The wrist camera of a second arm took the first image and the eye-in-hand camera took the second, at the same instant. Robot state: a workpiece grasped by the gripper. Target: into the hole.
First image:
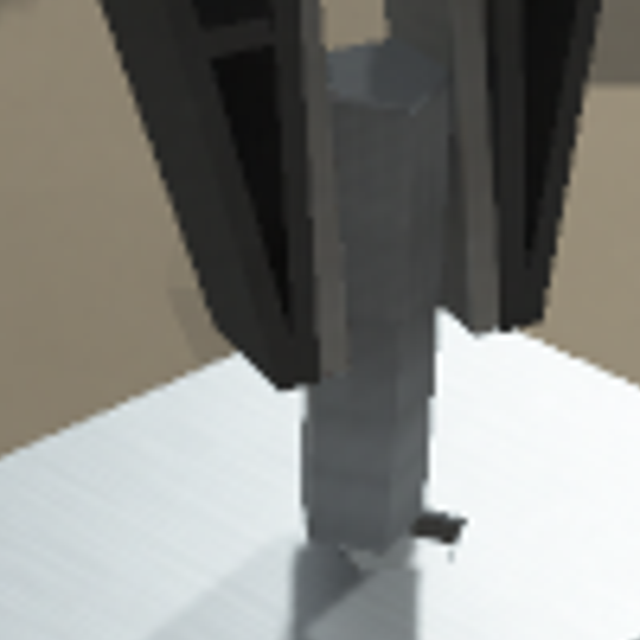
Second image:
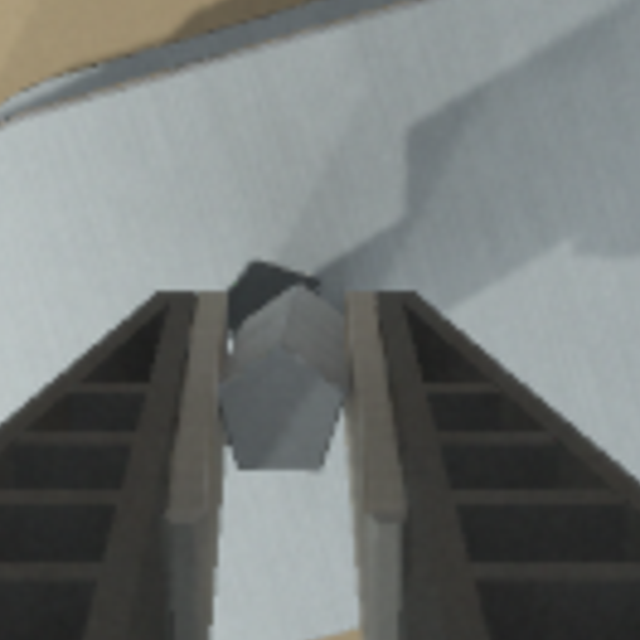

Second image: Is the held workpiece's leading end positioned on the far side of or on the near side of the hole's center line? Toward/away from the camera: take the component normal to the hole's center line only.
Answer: Far side

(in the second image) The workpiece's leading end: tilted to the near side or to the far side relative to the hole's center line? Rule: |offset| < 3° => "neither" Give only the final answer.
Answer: Far side

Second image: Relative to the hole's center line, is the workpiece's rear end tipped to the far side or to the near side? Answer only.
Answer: Near side

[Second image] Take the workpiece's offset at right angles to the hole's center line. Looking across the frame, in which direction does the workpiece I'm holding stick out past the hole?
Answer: To the right.

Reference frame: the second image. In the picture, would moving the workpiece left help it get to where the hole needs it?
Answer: Yes

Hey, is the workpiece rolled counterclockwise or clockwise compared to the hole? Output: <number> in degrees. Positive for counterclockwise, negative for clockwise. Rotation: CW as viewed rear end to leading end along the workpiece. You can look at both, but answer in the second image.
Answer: -16.4
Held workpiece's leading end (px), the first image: [357, 517]
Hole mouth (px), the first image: [398, 536]
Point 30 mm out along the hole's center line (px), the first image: [370, 110]
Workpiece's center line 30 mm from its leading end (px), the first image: [380, 123]
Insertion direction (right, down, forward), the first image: [0.02, 0.83, 0.56]
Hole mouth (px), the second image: [271, 312]
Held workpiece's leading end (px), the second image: [298, 337]
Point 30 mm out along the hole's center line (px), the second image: [266, 454]
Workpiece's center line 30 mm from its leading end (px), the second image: [282, 403]
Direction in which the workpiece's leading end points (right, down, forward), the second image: [0.04, -0.01, 1.00]
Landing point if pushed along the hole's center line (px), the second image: [298, 332]
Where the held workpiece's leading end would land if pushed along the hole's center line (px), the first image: [359, 534]
